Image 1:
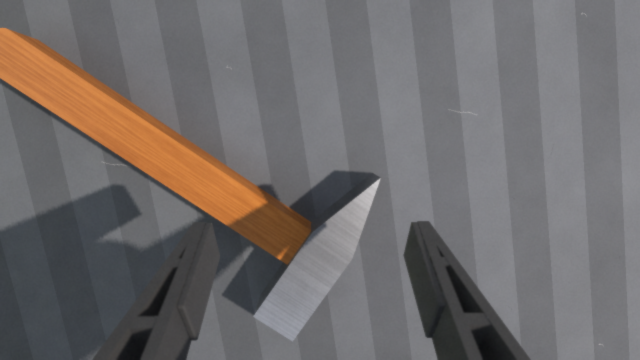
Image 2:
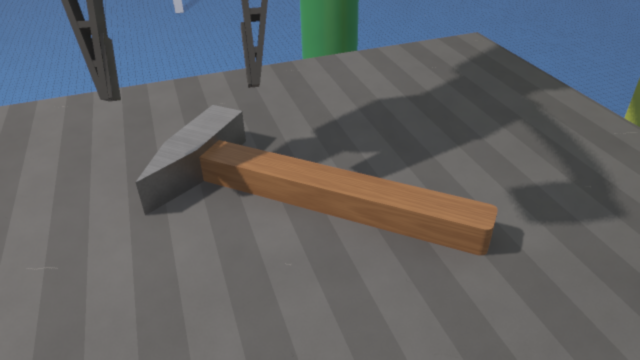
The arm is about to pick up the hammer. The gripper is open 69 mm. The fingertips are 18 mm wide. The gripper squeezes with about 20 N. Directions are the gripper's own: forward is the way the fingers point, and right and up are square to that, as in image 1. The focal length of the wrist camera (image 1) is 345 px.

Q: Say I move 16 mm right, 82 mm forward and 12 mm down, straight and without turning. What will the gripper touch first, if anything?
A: The hammer

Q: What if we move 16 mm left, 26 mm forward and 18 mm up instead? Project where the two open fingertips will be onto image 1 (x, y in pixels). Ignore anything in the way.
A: (182, 158) and (358, 158)

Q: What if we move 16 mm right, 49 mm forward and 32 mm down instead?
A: (277, 213) and (406, 213)
